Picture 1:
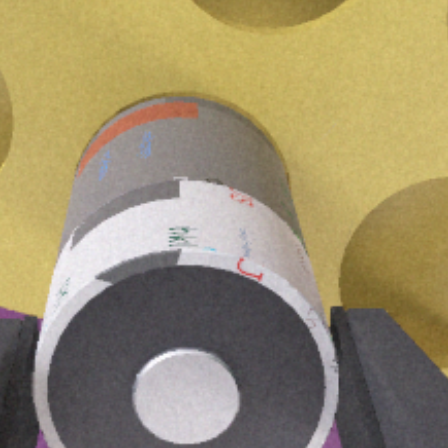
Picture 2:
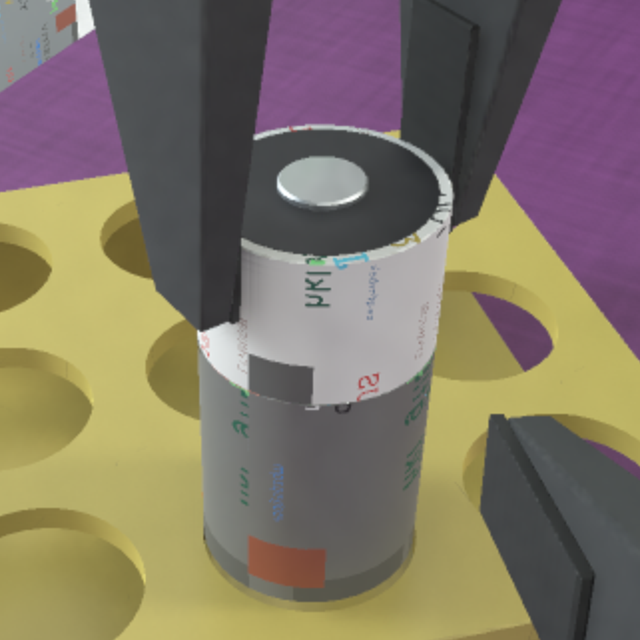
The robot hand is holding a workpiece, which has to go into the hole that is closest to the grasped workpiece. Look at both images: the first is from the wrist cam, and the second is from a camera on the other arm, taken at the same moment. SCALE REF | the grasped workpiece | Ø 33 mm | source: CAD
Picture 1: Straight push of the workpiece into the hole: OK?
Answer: Yes. It's lined up and straight, so slide it straight in.
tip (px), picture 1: (180, 202)
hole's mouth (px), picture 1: (182, 199)
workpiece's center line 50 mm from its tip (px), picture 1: (185, 348)
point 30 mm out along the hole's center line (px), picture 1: (184, 275)
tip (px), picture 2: (308, 525)
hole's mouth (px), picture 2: (309, 531)
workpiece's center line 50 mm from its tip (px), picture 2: (319, 260)
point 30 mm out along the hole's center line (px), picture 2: (315, 385)
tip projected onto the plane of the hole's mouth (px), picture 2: (307, 531)
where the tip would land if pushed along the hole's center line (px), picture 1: (180, 199)
